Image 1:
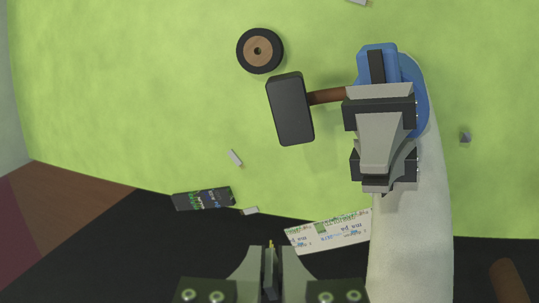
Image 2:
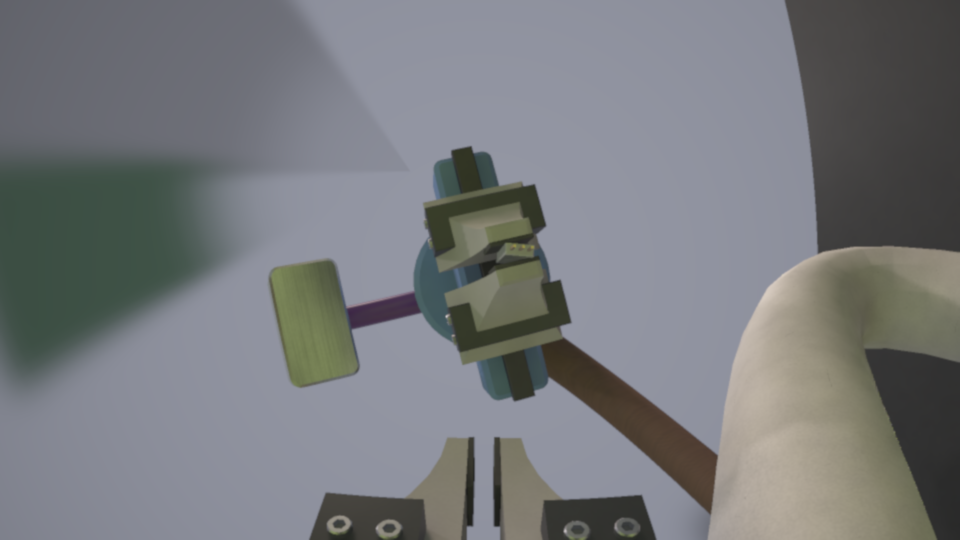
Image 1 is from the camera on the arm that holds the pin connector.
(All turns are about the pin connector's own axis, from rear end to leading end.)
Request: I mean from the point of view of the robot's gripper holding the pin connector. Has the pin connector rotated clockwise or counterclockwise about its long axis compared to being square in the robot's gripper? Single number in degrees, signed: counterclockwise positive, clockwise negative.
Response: 17.6
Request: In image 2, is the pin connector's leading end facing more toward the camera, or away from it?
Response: Toward
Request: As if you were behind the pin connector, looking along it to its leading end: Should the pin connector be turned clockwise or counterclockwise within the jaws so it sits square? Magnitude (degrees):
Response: Clockwise, 17.6 deg
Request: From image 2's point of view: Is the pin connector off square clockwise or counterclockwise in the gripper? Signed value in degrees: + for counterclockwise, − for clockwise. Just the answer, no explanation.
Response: -17.6
